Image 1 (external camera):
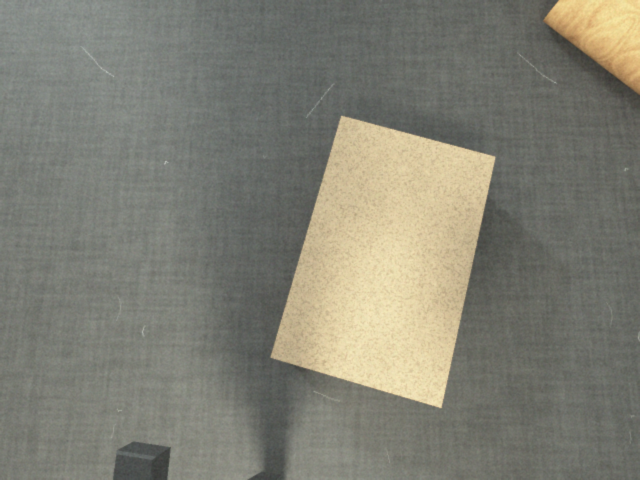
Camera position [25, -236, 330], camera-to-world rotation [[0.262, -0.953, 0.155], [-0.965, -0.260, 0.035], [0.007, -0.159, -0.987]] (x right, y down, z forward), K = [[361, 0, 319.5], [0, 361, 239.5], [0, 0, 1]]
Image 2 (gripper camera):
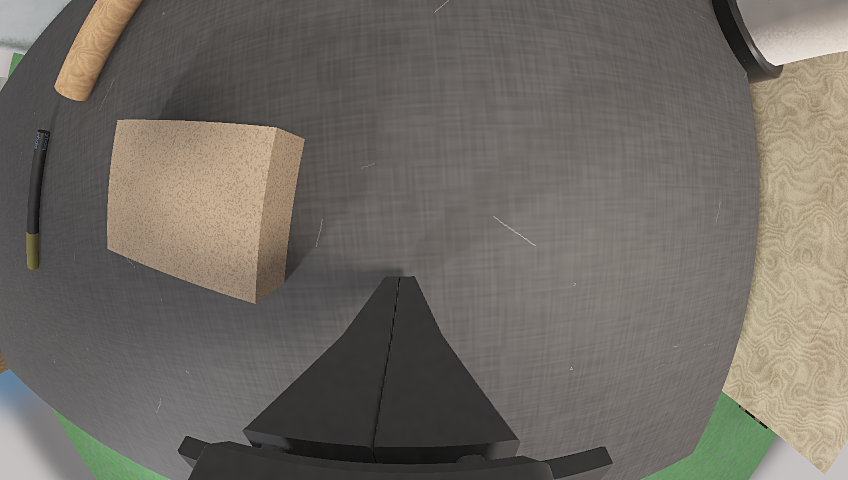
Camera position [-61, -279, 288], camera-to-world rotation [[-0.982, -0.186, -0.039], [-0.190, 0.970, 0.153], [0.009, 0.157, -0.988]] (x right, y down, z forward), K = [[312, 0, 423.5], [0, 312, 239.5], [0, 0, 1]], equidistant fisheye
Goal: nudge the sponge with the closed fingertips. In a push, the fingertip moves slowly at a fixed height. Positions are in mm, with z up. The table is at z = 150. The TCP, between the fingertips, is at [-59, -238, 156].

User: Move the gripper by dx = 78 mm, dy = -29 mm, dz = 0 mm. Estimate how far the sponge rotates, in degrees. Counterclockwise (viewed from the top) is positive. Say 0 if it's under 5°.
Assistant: 8

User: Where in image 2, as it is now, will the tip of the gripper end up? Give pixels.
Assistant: [249, 191]

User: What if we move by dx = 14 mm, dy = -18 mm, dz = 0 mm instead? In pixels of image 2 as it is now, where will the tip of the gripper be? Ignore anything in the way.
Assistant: [375, 237]
